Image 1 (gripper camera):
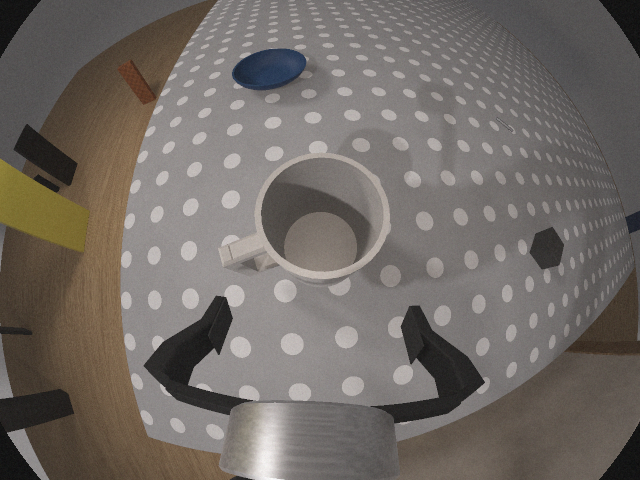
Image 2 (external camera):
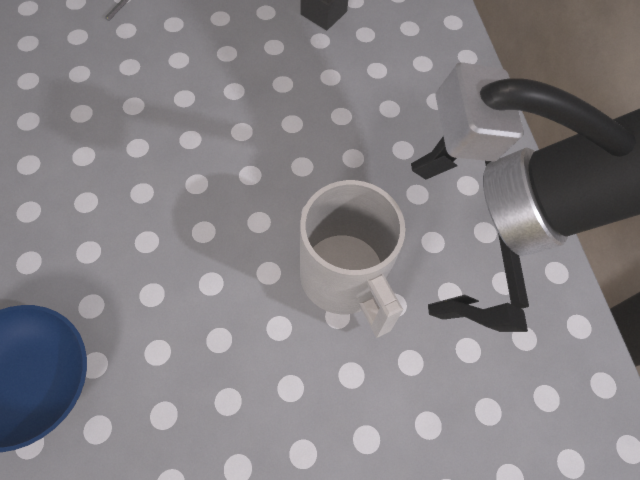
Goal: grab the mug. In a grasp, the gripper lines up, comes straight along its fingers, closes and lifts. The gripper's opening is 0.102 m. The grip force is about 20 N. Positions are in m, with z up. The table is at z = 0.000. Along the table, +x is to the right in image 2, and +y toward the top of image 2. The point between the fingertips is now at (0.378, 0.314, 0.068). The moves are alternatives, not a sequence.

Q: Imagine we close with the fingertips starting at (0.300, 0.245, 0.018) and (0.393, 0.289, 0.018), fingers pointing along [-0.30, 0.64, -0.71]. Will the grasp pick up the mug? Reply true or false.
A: true

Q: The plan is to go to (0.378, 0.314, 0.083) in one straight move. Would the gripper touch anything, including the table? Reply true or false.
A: false

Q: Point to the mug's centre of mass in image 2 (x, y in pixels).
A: (350, 261)

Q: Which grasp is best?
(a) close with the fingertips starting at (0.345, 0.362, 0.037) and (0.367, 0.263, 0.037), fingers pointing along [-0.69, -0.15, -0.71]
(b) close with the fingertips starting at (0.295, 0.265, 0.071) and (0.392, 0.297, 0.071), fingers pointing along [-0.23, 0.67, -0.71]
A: (b)

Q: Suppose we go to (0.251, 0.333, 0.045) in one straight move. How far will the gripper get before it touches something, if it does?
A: About 0.018 m

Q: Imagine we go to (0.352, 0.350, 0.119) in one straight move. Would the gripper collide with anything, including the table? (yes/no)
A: no

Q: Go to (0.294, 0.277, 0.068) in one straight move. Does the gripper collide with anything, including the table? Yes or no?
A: Yes
